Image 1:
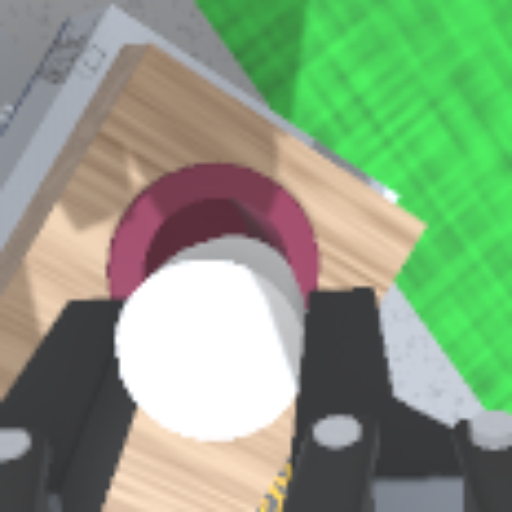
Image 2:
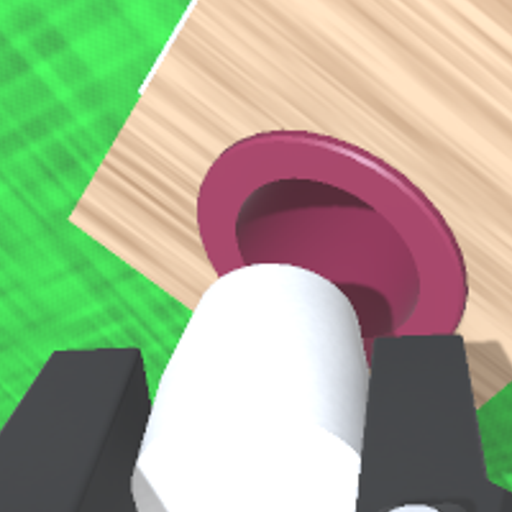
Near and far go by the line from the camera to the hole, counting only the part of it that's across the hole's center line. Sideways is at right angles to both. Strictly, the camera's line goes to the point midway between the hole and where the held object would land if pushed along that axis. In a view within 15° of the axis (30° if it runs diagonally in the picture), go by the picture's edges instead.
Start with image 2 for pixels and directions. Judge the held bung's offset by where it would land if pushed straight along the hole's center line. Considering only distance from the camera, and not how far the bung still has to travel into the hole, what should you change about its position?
Move it farther from the camera
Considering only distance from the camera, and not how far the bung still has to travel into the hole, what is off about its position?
It is too close to the camera
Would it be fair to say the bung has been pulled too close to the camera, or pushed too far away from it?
pulled
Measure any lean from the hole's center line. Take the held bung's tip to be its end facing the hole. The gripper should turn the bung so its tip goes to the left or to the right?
So the tip goes to the right.
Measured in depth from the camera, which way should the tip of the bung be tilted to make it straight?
Toward the camera
